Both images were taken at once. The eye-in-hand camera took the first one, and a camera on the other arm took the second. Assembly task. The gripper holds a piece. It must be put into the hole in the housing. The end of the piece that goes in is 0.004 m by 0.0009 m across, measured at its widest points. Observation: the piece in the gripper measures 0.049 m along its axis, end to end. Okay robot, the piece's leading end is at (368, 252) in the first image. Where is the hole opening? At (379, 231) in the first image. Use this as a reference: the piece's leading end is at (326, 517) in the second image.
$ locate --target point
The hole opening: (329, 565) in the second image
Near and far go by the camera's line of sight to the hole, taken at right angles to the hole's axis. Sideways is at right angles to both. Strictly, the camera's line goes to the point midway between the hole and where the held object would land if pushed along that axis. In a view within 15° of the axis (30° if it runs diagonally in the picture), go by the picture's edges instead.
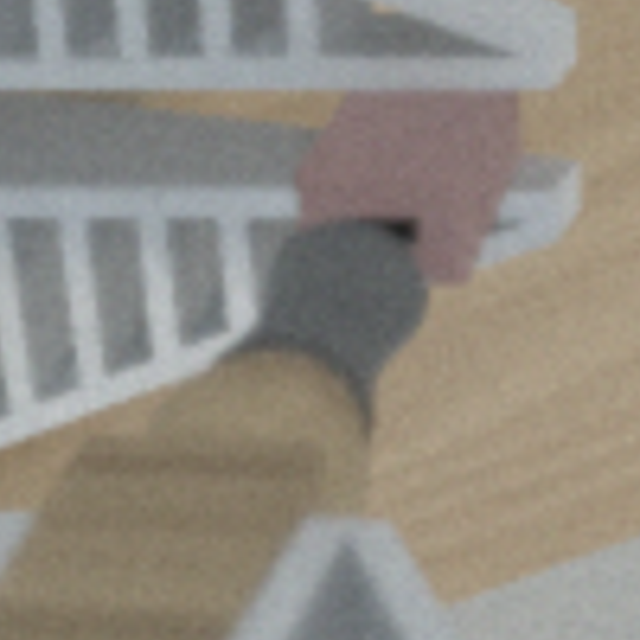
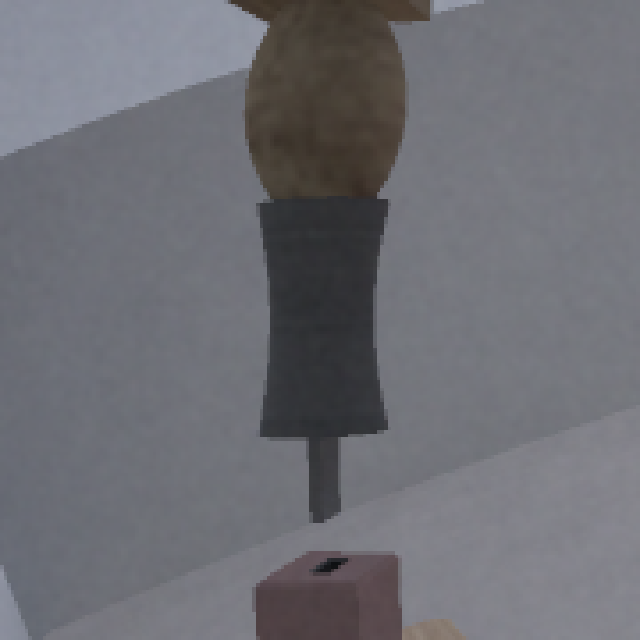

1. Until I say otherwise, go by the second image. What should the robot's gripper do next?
It's lined up and straight, so guide it straight in.

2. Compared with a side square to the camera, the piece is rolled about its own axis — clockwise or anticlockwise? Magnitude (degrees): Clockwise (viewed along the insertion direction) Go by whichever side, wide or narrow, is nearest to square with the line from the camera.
Hard to tell from this view: probably between 33 degrees clockwise and 3 degrees clockwise. A closer look or another angle would help.
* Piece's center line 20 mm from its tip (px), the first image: (289, 402)
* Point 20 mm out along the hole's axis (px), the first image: (304, 377)
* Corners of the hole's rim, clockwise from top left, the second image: (309, 572), (329, 559), (348, 559), (328, 572)
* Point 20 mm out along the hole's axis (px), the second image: (324, 270)
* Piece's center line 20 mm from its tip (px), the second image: (322, 220)
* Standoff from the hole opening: 3.4 mm
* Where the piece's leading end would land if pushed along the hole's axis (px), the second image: (327, 565)
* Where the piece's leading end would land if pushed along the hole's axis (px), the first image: (379, 230)

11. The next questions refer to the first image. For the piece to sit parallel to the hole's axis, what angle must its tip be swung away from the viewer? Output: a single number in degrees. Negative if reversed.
0
